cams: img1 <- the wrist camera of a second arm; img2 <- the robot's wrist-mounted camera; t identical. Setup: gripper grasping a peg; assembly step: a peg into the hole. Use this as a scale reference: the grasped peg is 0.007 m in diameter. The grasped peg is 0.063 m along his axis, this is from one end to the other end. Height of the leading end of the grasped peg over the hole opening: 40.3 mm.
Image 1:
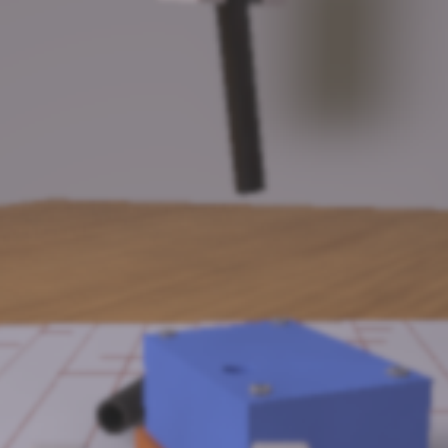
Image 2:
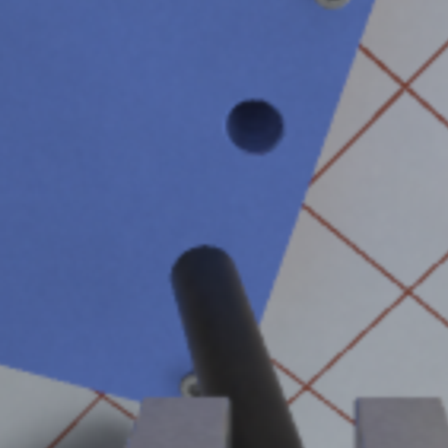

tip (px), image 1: (250, 190)
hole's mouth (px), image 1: (238, 368)
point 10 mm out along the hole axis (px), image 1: (238, 326)
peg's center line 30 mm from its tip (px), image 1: (235, 45)
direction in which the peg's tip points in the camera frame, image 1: [0.14, 0.87, 0.47]
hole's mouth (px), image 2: (253, 127)
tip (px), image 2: (204, 276)
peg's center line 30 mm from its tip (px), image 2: (250, 420)
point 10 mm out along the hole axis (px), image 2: (251, 158)
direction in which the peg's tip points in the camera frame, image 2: [-0.18, -0.46, 0.87]
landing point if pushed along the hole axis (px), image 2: (224, 127)
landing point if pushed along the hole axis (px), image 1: (250, 366)

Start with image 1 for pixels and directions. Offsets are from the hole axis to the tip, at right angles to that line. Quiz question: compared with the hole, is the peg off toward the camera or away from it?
Away from it

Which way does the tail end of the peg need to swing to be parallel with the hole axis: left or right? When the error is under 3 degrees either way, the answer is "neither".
right

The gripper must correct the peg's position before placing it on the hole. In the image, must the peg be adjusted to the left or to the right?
To the left

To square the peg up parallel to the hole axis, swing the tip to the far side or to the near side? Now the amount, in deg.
near side, 10 degrees

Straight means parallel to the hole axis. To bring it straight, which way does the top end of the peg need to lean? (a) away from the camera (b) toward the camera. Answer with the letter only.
a
